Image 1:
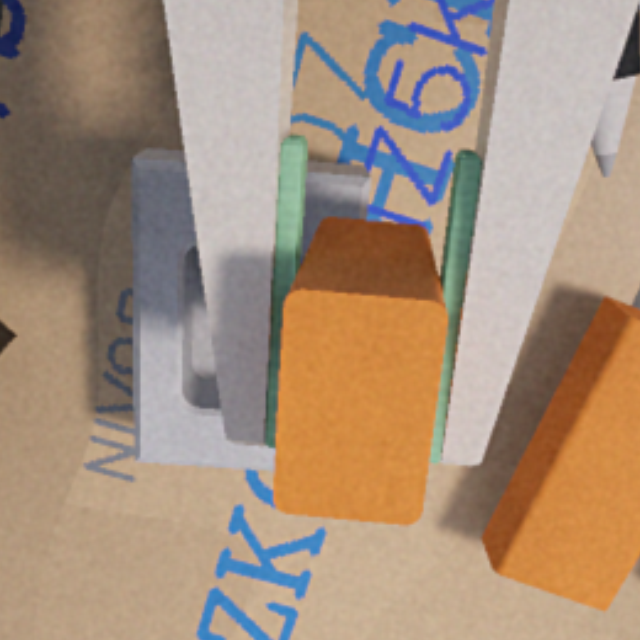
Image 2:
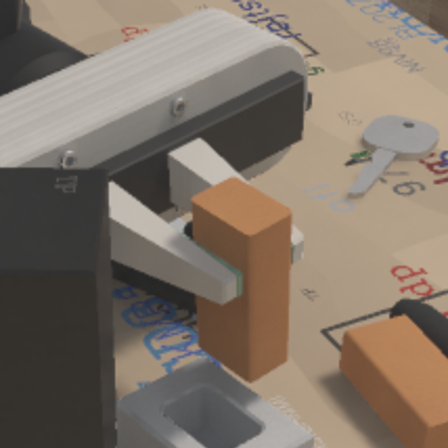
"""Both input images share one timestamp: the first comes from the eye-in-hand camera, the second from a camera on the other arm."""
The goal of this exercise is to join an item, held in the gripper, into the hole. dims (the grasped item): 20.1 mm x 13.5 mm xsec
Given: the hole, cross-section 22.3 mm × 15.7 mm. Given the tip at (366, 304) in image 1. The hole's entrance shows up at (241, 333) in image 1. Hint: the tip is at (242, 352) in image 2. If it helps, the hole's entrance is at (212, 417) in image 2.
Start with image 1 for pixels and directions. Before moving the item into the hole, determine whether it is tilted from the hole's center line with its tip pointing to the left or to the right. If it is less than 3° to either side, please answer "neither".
right

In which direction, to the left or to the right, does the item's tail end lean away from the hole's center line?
left

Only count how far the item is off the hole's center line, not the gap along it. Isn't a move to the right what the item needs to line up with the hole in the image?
No

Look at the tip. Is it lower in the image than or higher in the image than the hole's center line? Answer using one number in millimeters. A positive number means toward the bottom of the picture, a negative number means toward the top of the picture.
-6
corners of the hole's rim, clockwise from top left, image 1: (183, 243), (305, 252), (294, 416), (181, 408)
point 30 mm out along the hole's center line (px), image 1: (223, 405)
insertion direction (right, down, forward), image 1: [-0.01, -0.45, 0.90]
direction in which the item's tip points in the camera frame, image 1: [0.06, -0.44, 0.90]
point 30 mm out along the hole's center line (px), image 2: (216, 316)
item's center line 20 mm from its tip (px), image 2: (242, 286)
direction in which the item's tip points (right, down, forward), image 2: [0.04, 0.67, 0.74]
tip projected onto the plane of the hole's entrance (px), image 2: (240, 377)
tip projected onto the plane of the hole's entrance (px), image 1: (363, 290)

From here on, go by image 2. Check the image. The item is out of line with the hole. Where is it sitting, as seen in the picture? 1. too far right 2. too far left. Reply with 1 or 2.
1

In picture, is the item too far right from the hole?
Yes
